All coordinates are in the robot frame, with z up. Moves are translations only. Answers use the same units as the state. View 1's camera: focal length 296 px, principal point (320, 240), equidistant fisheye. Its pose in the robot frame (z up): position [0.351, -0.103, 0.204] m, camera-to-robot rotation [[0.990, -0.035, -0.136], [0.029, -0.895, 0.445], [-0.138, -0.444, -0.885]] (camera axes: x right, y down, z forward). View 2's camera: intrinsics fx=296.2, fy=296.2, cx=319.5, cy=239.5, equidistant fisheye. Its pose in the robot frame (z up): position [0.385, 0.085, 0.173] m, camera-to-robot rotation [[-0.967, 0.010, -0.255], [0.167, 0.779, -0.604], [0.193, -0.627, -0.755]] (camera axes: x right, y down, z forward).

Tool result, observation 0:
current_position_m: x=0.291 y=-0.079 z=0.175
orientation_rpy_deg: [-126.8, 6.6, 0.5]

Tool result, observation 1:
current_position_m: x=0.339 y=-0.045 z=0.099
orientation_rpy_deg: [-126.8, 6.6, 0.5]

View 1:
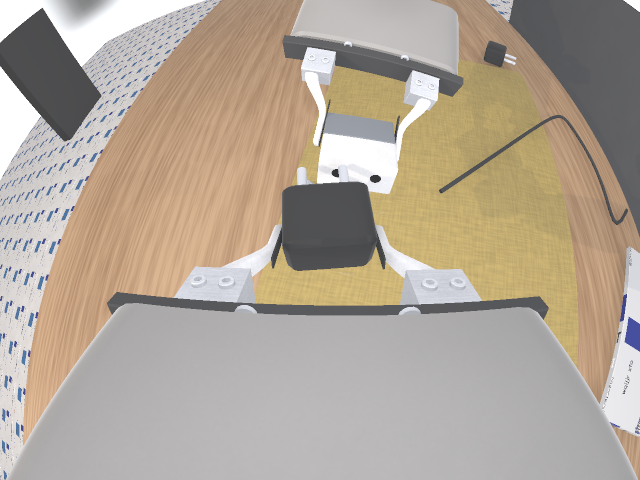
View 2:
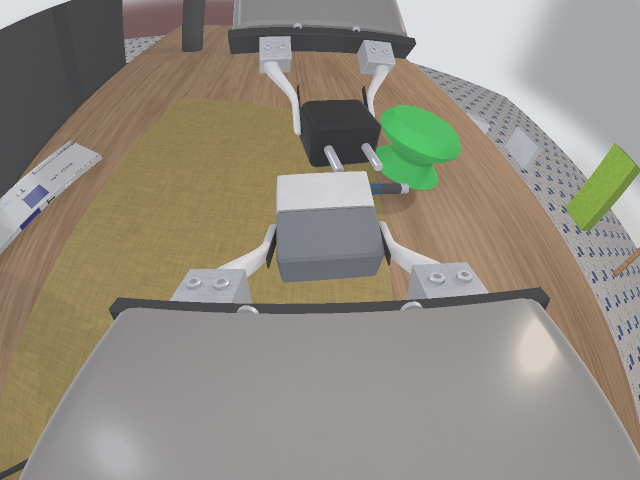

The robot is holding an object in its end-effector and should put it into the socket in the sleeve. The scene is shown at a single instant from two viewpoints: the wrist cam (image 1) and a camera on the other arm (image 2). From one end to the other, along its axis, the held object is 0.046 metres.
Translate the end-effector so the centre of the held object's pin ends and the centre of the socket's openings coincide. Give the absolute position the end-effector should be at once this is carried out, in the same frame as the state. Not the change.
x=0.355 y=-0.043 z=0.089
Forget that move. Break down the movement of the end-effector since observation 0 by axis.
x=0.048 y=0.034 z=-0.076
